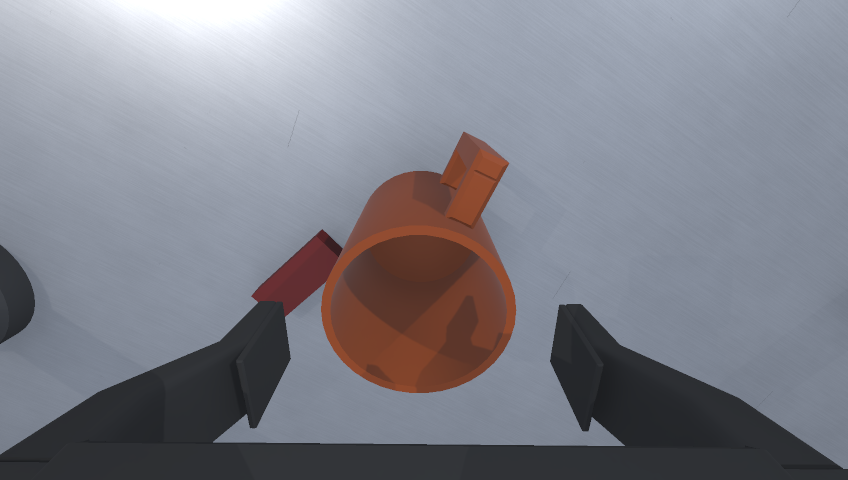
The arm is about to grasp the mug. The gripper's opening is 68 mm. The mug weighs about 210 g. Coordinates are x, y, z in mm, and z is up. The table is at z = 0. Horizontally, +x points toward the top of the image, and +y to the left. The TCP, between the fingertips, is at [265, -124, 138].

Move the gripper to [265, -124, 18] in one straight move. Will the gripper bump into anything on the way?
Yes.
